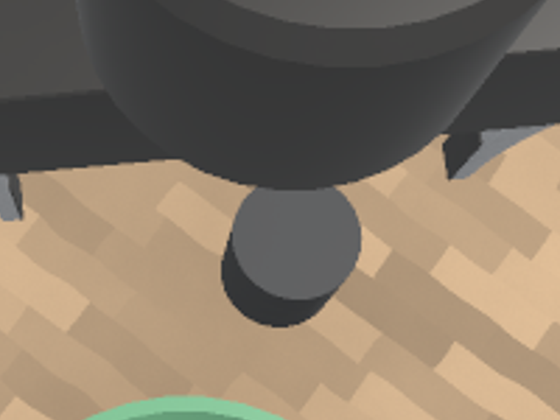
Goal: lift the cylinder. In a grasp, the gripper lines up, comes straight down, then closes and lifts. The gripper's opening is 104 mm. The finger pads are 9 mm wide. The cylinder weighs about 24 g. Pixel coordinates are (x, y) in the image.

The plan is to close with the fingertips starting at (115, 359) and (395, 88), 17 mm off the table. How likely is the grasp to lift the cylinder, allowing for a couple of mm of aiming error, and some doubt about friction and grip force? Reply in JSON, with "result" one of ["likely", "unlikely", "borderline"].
{"result": "borderline"}
